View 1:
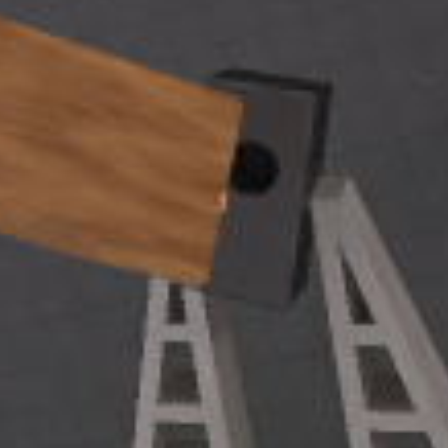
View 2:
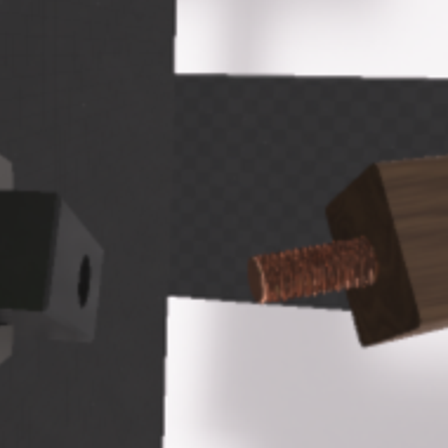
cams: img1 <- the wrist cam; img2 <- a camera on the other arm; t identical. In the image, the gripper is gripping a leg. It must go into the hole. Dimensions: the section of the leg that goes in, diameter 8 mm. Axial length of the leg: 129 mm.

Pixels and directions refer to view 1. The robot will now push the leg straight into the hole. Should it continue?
No. Tilt the leg's tail end 15° to the right and 16° toward the bottom of the picture, pivoting on its tip. Shift the leg 2.1 mm to the right and 0.5 mm toward the top of the picture. Then push it straight in.
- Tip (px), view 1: [201, 195]
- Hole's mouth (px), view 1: [250, 168]
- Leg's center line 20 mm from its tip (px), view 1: [135, 173]
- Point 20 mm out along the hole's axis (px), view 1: [226, 185]
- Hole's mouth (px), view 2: [84, 281]
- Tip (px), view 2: [254, 280]
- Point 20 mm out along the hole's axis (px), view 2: [206, 290]
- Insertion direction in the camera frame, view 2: [-0.98, -0.06, 0.21]
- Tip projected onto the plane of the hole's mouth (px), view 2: [84, 268]
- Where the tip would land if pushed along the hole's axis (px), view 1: [237, 170]
